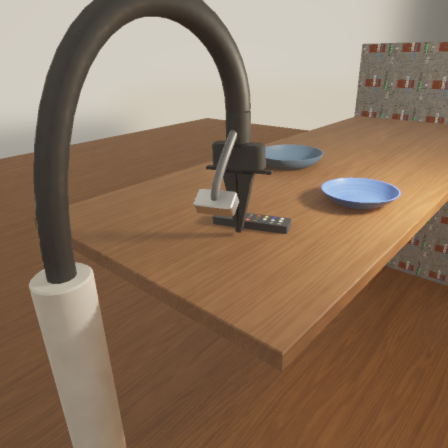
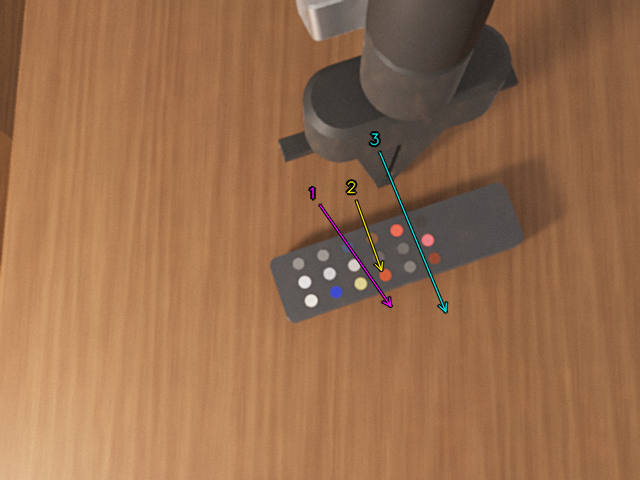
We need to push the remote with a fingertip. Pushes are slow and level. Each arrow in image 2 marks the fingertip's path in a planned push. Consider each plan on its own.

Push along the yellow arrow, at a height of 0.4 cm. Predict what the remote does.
It slides, and turns counterclockwise by about 20° (seen from above).

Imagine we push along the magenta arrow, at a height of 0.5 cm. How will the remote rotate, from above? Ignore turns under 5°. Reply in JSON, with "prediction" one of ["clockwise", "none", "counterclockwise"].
{"prediction": "counterclockwise"}

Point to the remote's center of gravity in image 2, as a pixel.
(396, 252)
